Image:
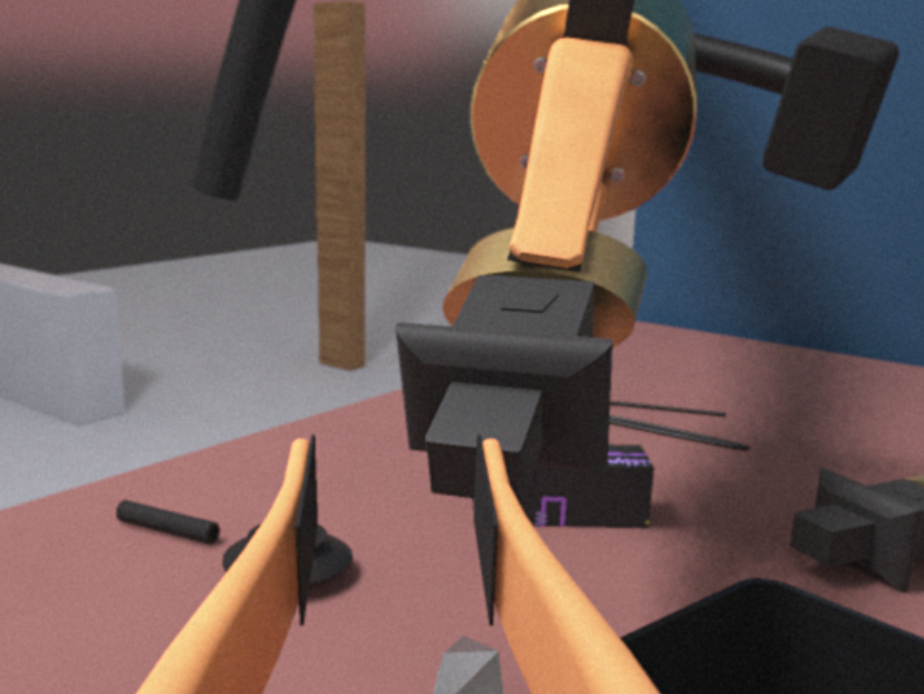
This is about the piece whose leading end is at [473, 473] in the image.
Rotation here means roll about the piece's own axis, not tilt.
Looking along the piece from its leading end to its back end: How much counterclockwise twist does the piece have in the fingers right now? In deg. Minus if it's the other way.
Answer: +9
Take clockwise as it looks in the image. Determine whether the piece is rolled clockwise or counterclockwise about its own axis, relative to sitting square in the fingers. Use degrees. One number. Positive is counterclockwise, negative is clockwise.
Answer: +9
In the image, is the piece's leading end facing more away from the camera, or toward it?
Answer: Toward
